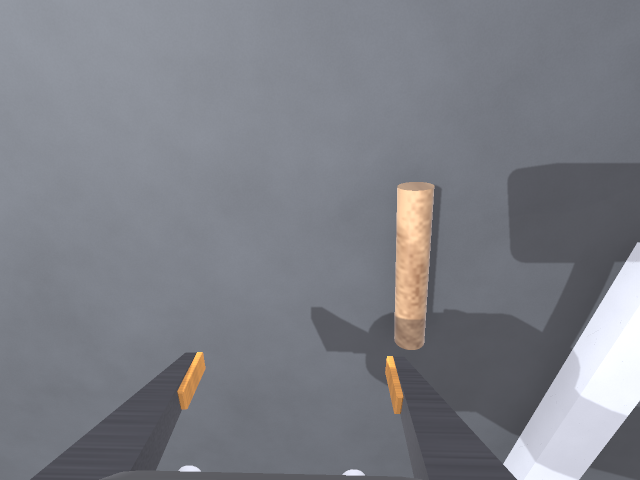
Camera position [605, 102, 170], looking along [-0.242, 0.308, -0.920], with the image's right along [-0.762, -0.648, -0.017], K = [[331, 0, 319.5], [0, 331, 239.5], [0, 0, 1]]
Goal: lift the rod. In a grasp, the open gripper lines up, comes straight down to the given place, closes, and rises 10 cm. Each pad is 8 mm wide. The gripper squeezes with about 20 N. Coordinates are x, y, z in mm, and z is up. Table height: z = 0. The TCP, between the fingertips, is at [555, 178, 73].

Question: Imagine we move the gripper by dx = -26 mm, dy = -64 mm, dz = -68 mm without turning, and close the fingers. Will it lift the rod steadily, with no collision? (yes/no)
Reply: yes

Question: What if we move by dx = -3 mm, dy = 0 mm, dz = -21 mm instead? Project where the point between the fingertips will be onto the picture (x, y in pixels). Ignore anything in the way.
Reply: [303, 329]

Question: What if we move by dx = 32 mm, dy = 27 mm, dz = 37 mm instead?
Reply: [131, 458]

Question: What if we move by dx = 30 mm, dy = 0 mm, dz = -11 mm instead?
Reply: [235, 300]

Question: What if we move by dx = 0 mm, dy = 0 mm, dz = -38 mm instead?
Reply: [301, 304]
